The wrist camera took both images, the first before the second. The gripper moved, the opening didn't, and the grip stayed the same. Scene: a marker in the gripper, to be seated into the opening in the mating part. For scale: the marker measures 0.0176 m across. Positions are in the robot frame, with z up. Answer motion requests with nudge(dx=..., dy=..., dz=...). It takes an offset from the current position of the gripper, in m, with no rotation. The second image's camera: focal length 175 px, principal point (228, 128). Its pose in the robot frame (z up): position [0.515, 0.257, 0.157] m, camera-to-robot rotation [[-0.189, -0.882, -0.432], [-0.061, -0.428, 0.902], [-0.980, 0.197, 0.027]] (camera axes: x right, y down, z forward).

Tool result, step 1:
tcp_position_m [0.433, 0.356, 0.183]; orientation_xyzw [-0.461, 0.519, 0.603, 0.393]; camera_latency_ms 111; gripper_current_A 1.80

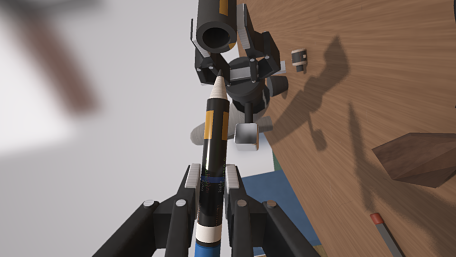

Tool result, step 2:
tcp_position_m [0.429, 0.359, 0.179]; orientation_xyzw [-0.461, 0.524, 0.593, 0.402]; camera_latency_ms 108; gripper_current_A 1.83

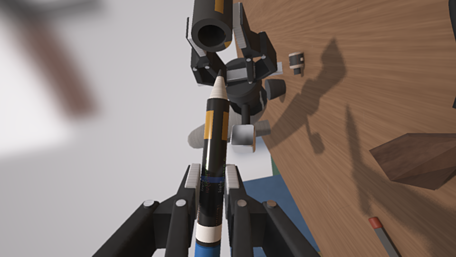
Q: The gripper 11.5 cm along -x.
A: nudge(dx=-0.115, dy=0.000, dz=0.000)

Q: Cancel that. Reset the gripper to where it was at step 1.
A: nudge(dx=0.004, dy=-0.003, dz=0.004)
